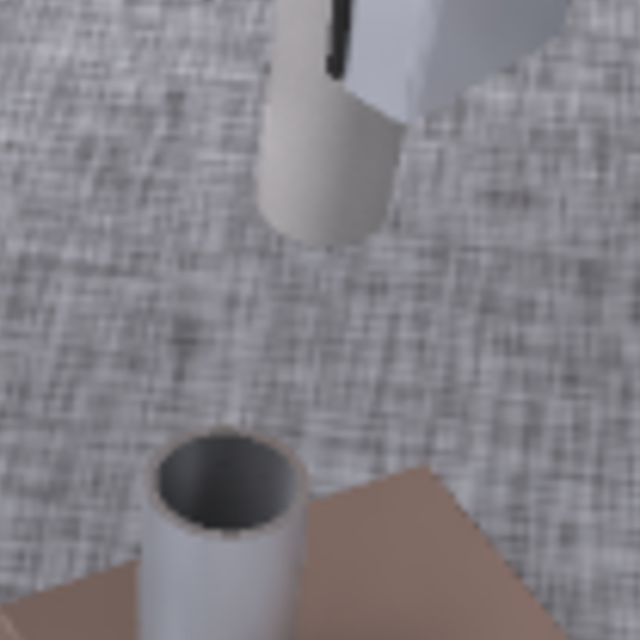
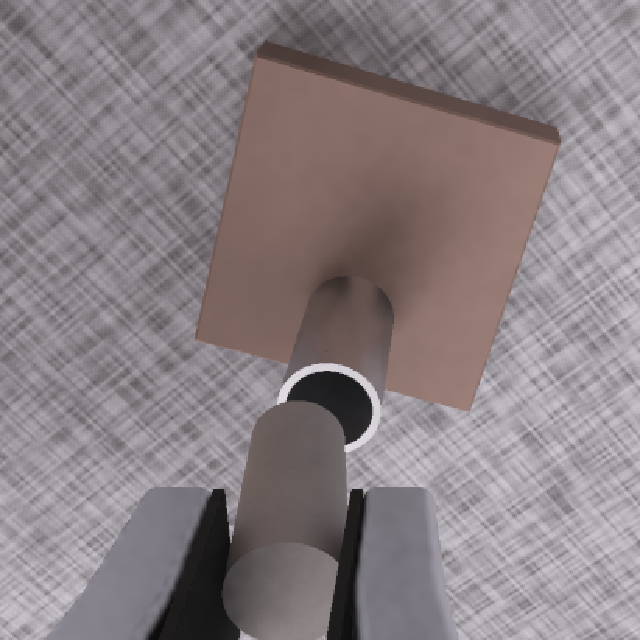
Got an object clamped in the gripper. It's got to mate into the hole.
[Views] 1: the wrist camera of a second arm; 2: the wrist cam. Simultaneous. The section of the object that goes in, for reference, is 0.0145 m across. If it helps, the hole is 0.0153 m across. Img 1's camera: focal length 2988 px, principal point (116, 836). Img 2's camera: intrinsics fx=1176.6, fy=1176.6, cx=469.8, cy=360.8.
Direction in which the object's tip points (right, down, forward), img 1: [-0.07, 0.58, 0.81]
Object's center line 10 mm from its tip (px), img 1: (335, 124)

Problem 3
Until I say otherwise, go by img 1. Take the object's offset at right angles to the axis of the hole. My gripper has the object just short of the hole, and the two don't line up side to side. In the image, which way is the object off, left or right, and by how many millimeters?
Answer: Right, 8 mm

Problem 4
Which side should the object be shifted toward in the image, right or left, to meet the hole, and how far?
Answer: Left, 8 mm
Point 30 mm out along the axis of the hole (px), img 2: (307, 504)

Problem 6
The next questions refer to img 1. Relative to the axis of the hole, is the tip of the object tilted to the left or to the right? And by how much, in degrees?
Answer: 3.3 degrees left

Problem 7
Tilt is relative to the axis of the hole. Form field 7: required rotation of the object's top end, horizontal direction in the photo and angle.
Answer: Left, 3.3°
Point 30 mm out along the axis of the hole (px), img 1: (241, 261)
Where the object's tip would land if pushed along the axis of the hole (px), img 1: (301, 430)
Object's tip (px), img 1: (322, 200)
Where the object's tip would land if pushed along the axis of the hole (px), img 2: (322, 348)

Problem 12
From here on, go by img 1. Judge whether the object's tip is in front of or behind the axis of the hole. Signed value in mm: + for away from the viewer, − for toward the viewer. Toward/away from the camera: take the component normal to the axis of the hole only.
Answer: 9

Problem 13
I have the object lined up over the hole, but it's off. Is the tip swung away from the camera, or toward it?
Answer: Away from the camera.

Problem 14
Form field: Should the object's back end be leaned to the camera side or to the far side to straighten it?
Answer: The back end should be leaned 4.2° to the far side.
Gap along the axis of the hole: 31 mm
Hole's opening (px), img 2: (329, 409)
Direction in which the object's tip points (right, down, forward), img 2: [-0.09, -0.46, 0.88]
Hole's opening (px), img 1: (227, 481)
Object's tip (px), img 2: (298, 441)
